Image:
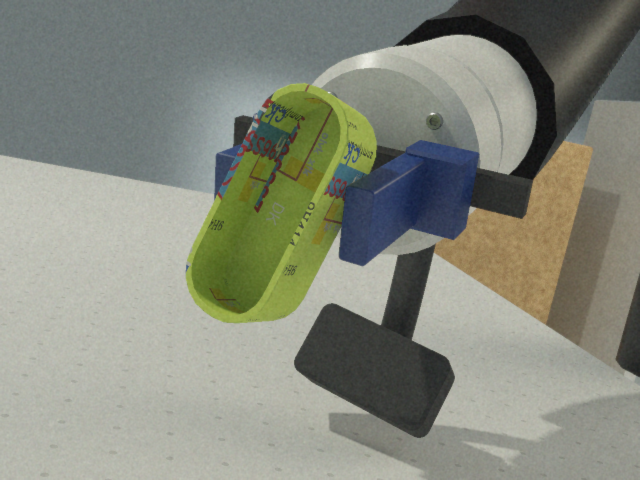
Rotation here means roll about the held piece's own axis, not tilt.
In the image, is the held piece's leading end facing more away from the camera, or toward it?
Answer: toward
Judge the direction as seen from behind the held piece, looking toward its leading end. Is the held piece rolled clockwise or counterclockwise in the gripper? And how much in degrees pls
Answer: 13° counterclockwise
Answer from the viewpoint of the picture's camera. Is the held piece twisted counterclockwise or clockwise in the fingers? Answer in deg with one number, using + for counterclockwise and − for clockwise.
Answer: -13
